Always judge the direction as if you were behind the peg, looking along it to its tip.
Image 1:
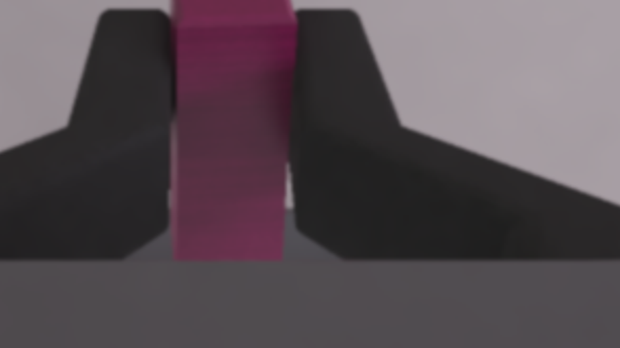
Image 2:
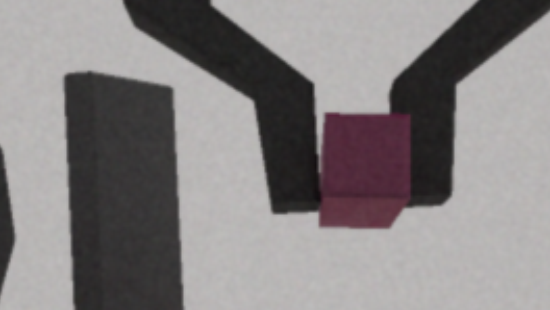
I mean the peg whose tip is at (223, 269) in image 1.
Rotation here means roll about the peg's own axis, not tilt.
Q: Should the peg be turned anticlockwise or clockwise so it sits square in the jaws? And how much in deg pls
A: clockwise, 4°

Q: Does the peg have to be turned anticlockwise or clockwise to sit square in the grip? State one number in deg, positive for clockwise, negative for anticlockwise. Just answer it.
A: 4
